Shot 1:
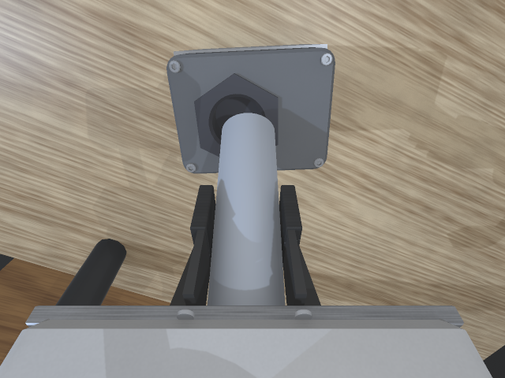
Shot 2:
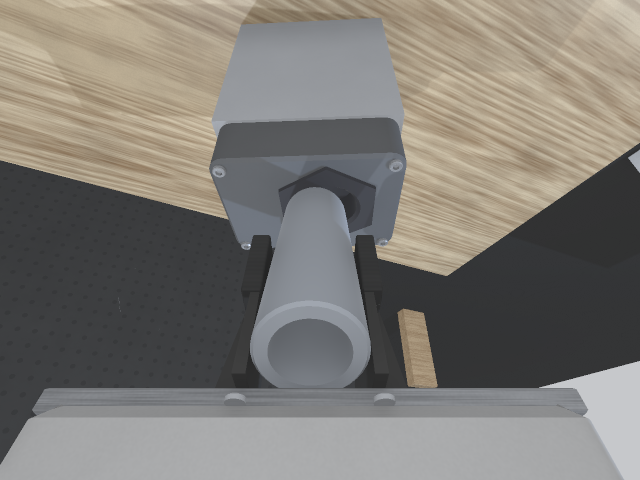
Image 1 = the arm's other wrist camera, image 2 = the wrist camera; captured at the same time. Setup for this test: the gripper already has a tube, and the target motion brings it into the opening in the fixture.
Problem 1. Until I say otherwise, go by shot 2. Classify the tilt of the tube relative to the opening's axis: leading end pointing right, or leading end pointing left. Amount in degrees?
0 degrees
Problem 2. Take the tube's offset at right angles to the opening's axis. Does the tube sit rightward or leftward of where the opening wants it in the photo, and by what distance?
Leftward, 6.2 mm
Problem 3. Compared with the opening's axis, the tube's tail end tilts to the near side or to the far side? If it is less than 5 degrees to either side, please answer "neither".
Near side
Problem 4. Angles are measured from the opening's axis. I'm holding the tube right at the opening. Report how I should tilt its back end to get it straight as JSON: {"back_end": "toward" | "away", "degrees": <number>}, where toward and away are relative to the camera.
{"back_end": "away", "degrees": 29}
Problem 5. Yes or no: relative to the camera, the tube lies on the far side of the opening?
No
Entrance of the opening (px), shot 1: (237, 124)
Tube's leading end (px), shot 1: (248, 133)
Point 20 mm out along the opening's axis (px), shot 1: (235, 134)
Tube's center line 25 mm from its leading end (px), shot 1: (247, 169)
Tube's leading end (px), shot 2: (315, 216)
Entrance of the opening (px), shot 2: (327, 209)
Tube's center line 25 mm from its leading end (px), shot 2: (314, 237)
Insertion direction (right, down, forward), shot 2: [0.00, -0.81, 0.59]
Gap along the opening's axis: 7.3 mm
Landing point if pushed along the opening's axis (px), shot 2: (315, 205)
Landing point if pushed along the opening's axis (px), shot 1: (248, 129)
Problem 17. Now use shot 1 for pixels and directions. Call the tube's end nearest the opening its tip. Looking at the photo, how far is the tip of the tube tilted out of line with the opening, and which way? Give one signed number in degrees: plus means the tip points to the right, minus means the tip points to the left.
-4°
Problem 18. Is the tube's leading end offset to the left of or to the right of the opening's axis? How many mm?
6.6 mm right
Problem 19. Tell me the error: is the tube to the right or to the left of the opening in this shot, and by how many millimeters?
To the right, 6.6 millimeters
